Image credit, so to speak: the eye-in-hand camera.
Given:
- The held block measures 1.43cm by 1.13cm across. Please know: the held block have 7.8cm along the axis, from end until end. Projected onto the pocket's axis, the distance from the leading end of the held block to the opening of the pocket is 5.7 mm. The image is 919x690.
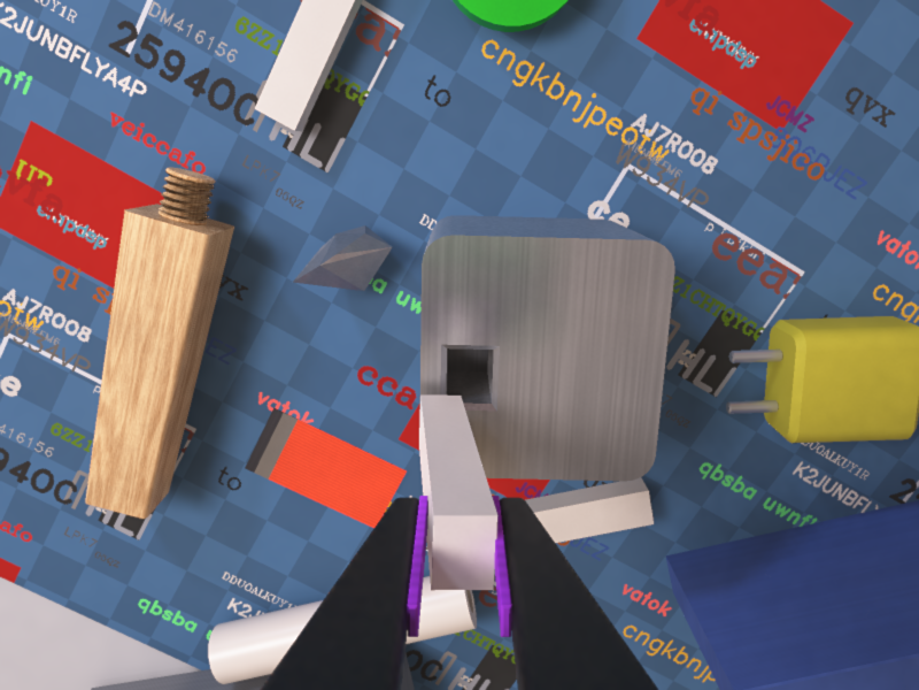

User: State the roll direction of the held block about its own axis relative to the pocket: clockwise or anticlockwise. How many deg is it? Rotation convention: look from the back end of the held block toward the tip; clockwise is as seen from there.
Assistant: 1° clockwise

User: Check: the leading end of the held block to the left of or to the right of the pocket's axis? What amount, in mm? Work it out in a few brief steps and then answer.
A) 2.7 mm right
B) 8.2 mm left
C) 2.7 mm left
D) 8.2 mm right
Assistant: Tip at (439, 419), pocket at (469, 378)
Gap along the axis ≈ 5.7 mm
Pushed straight in, it lands at (440, 412)
Its miss has a component of 28.6 px to the left
Scale that way ≈ 3.47 px/mm
Offset = 28.6 / 3.47 = 8.2 mm
Final answer: B

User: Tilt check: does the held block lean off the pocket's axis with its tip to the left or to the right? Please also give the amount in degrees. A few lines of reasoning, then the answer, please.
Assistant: Tip at (439, 419)
50 mm back along its center line: (452, 490)
If it were straight, that would be at (433, 503)
The difference has a component of 18.9 px to the right
At about 4.66 px/mm, that's 18.9 / 4.66 = 4.1 mm
Its back end leans asin(4.1 / 50) = 5° that way, so its tip points to the left
Final answer: 5° left

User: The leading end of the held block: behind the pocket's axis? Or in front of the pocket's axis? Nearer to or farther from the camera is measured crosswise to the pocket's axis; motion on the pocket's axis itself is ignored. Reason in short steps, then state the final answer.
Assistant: Tip at (439, 419), pocket at (469, 378)
Gap along the axis ≈ 5.7 mm
Pushed straight in, it lands at (440, 412)
Its miss has a component of 34.8 px away from the viewer
Scale that way ≈ 3.29 px/mm
Offset = 34.8 / 3.29 = 10.6 mm
Final answer: Behind

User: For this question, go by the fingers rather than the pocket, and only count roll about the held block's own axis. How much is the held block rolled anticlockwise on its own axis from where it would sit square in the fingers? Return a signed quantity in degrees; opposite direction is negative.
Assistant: -2

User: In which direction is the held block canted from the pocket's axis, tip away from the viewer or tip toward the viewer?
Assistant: Away

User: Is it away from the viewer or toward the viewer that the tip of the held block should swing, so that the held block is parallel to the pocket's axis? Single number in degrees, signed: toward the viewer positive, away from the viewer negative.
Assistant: 3
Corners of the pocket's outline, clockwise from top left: (446, 350), (493, 351), (491, 405), (445, 404)
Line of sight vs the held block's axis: 18°
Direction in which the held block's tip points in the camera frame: [-0.08, -0.20, 0.98]
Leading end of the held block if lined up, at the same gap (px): (469, 384)
